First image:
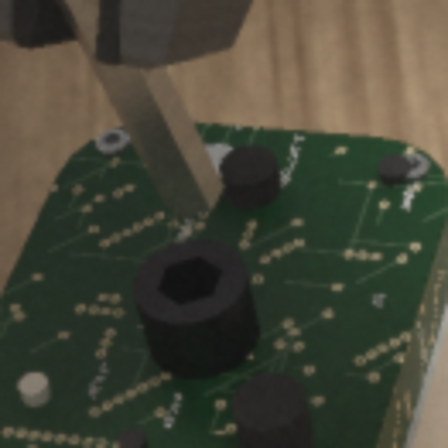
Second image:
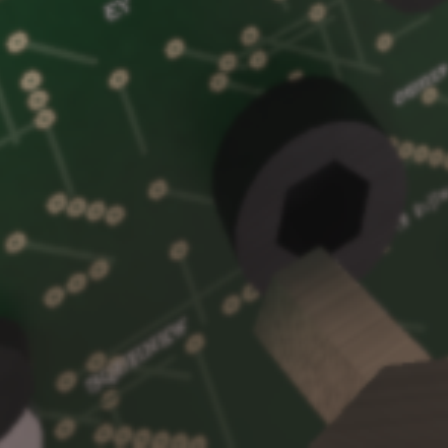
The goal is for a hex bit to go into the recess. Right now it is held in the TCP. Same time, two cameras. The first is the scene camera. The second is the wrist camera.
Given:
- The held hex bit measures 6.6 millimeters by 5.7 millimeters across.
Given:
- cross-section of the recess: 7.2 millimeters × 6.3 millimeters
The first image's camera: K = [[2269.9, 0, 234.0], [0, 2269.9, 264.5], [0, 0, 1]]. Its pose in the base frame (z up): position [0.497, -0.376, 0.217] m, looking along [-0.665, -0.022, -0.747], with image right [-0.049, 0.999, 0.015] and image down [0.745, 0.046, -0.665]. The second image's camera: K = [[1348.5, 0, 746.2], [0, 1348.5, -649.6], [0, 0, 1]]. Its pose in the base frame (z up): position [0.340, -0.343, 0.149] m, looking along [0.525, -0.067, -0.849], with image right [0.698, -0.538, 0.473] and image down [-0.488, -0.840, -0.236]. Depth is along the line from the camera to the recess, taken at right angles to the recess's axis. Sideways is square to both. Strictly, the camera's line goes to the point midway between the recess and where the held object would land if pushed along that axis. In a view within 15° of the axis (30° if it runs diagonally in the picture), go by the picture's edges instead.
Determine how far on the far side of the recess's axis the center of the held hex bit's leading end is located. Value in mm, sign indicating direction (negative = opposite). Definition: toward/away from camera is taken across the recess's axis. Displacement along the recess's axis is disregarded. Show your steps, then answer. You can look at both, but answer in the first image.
The first image: tip at (194, 196), recess at (189, 280)
The second image: tip at (299, 298), recess at (324, 212)
Let g be the gap along the axis, d the offset away from the first image's camera, and s the offset to the right in the first image
s ≈ 2.6 mm
In the first image it looks 8.4 mm out along the axis: 0.71 g + 0.71 d - 0.01 s = 8.4
In the second image it looks -3.6 mm across the axis (right is positive): -0.95 d - 0.31 s = -3.6
Solving: g = 8.9 mm, d = 2.9 mm
Final answer: 2.9

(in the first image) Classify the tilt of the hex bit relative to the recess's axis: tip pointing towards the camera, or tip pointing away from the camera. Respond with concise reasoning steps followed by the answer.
Tip at (194, 196)
10 mm back along its center line: (164, 137)
If it were straight, that would be at (178, 125)
The difference has a component of 7.2 px towards the camera
At about 6.55 px/mm, that's 7.2 / 6.55 = 1.1 mm
Its rear end leans asin(1.1 / 10) = 6° that way, so its tip points away from the camera
Final answer: away

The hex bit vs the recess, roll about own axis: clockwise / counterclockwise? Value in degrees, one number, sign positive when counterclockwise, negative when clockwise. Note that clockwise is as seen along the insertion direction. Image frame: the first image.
-9

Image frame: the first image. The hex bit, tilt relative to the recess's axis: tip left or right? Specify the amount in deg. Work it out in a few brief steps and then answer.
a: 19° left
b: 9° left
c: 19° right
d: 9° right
Tip at (194, 196)
10 mm back along its center line: (164, 137)
If it were straight, that would be at (178, 125)
The difference has a component of 16.0 px left
At about 9.94 px/mm, that's 16.0 / 9.94 = 1.6 mm
Its rear end leans asin(1.6 / 10) = 9° that way, so its tip points right
Final answer: d
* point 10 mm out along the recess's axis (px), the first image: (173, 213)
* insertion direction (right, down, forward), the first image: [0.16, 0.69, 0.70]
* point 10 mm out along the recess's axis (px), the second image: (363, 283)
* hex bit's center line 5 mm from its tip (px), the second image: (334, 337)
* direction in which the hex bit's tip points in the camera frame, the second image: [-0.68, 0.02, 0.73]
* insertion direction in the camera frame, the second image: [-0.53, 0.07, 0.85]
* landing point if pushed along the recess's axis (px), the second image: (268, 233)
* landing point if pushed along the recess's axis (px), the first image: (209, 255)
